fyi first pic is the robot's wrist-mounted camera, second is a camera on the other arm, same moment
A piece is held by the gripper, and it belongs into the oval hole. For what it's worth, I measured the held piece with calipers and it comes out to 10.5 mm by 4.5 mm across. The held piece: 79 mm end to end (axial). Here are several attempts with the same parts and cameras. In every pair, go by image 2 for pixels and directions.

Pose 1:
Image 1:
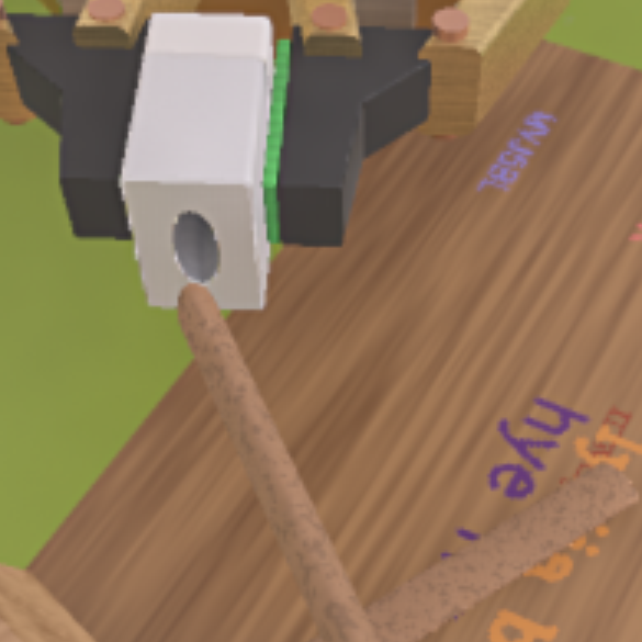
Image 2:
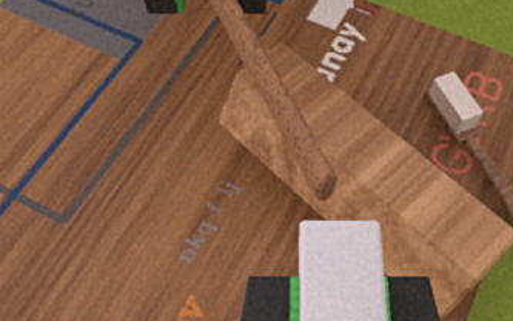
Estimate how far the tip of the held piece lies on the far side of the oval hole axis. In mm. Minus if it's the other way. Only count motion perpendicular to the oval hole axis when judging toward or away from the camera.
-1.7

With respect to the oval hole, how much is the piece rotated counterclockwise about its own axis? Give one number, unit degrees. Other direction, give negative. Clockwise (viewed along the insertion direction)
5

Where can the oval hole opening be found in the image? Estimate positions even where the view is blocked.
[336, 243]

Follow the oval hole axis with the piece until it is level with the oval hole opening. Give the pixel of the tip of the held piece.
[329, 239]

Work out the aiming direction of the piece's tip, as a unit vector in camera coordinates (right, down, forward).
[0.42, 0.80, -0.42]

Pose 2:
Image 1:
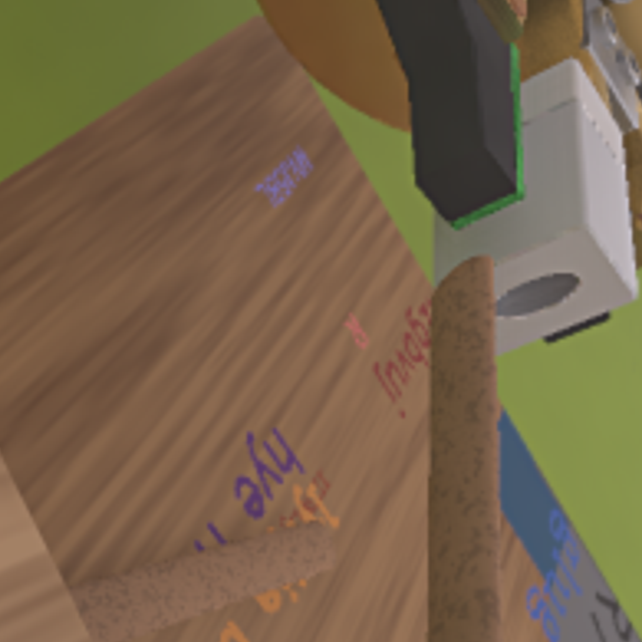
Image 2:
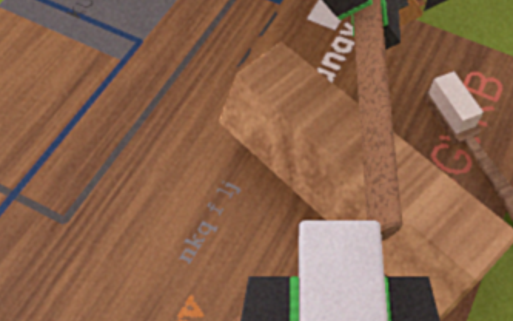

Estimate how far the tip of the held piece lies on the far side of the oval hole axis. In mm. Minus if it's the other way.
5.2

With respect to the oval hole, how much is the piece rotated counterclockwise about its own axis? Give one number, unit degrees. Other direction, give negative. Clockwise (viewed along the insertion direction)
25

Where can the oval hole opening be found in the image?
[336, 243]

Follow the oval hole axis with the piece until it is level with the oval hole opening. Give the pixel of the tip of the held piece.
[386, 251]

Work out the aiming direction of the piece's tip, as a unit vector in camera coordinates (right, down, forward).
[0.00, 0.88, -0.47]

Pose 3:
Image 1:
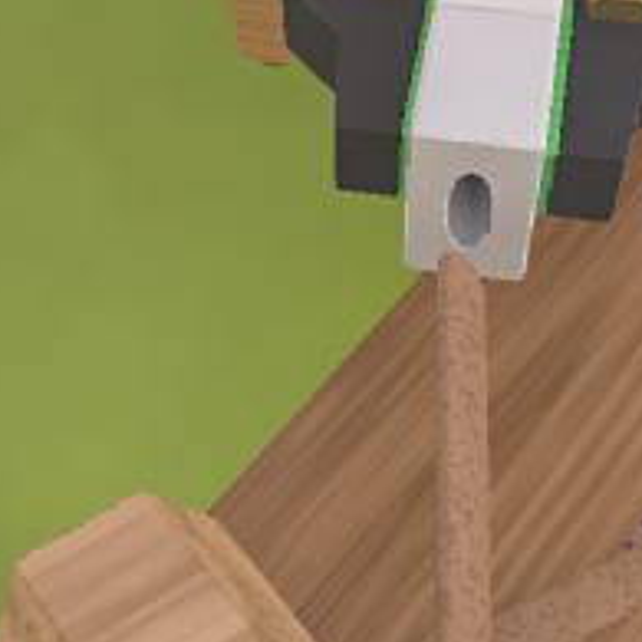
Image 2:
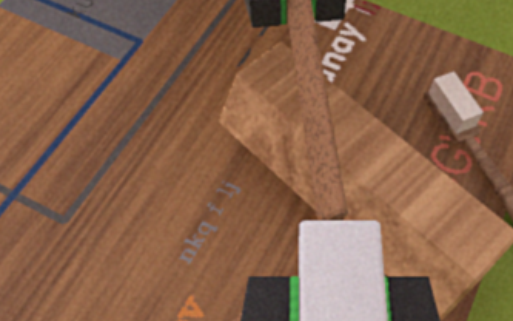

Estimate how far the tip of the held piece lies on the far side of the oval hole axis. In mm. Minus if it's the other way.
3.8

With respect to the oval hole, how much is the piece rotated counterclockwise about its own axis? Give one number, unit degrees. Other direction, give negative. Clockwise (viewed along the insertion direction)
21

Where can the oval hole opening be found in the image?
[336, 243]

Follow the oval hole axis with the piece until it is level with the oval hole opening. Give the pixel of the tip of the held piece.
[334, 250]

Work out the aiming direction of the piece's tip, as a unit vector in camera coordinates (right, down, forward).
[0.12, 0.89, -0.44]

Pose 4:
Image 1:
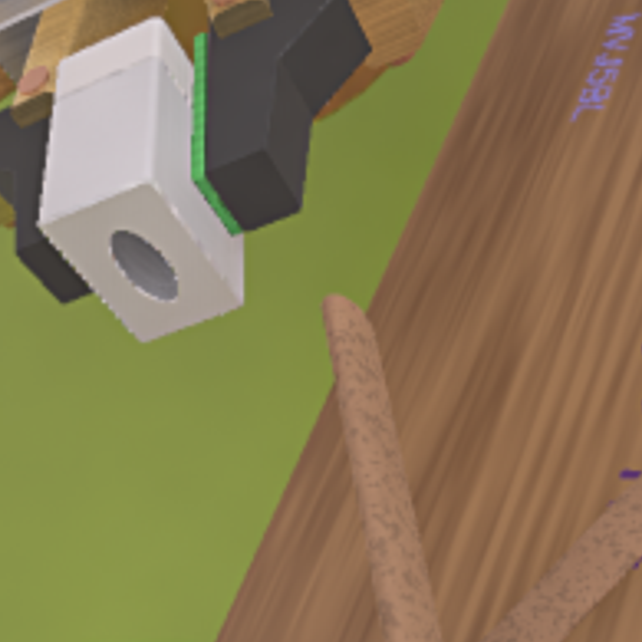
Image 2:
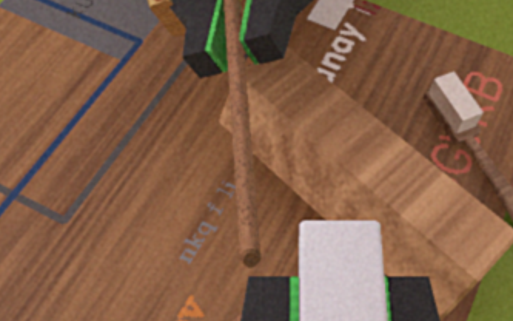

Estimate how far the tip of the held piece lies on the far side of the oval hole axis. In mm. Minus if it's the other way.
15.2

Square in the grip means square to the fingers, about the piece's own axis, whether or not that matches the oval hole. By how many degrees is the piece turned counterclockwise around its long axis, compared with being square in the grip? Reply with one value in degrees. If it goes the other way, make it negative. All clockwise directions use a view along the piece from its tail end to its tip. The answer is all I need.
27

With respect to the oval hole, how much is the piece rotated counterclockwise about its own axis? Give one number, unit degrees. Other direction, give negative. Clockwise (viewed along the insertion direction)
2

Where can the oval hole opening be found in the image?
[336, 243]

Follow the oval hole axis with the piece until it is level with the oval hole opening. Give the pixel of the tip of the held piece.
[250, 271]

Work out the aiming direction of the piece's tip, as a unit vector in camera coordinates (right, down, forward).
[0.11, 0.88, -0.46]
